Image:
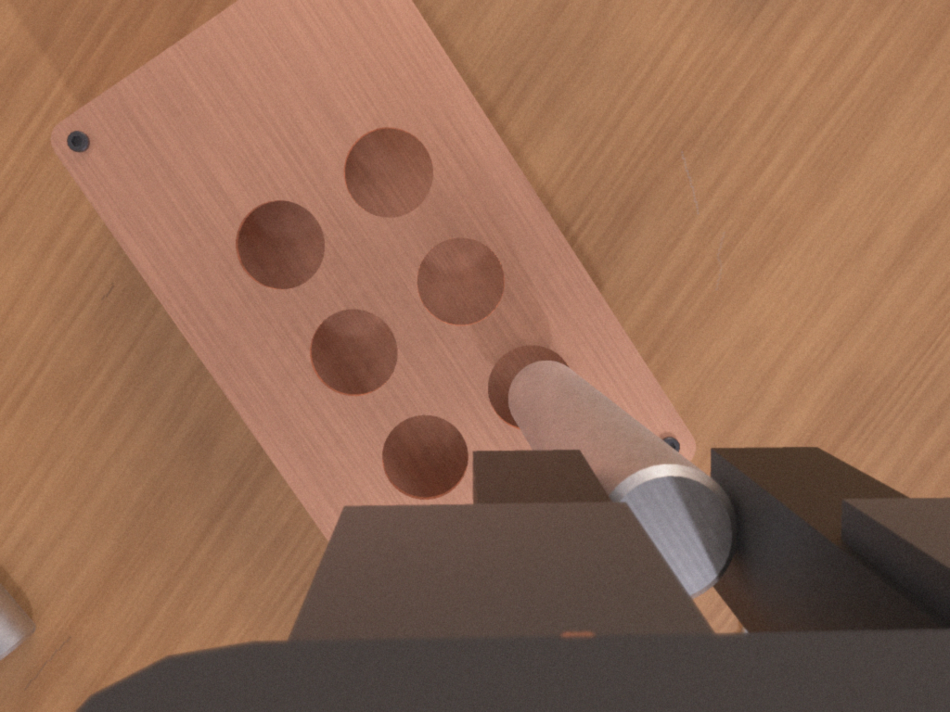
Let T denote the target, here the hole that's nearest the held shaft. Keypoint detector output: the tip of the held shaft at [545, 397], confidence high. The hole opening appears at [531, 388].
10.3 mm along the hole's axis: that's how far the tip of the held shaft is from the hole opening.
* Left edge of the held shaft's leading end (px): [512, 397]
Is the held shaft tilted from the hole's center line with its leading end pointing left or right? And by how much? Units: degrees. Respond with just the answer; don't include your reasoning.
Left, 2°
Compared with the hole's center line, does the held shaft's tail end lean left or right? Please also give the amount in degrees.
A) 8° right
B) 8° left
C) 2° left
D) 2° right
D
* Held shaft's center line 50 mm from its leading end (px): [591, 449]
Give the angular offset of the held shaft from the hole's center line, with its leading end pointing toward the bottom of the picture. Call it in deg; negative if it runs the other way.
0
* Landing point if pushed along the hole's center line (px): [540, 389]
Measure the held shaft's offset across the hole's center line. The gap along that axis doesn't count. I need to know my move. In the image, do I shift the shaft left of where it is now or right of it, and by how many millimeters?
Left of it, 2 mm
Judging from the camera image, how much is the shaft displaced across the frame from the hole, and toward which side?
2 mm toward the right
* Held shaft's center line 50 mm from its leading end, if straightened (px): [577, 449]
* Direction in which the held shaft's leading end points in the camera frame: [-0.07, -0.11, 0.99]
